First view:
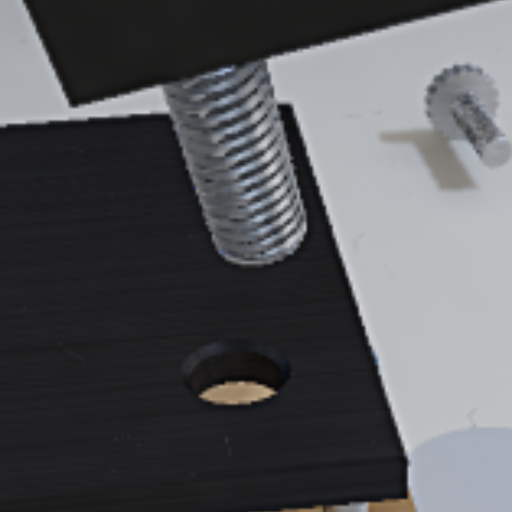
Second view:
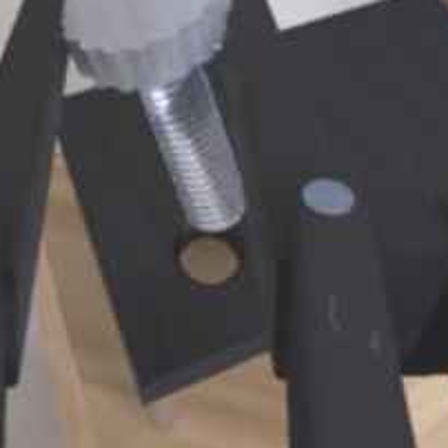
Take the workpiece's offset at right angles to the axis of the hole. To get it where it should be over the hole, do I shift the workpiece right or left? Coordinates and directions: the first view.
left
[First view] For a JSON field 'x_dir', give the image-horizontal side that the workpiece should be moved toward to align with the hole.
left
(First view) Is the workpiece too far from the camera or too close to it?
Too close to the camera, by 0.7 mm.
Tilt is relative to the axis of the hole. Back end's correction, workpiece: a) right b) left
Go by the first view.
a
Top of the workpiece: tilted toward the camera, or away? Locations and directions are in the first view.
Toward
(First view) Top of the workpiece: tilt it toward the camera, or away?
Away
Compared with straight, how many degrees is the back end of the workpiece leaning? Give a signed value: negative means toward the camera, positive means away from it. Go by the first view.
-14°
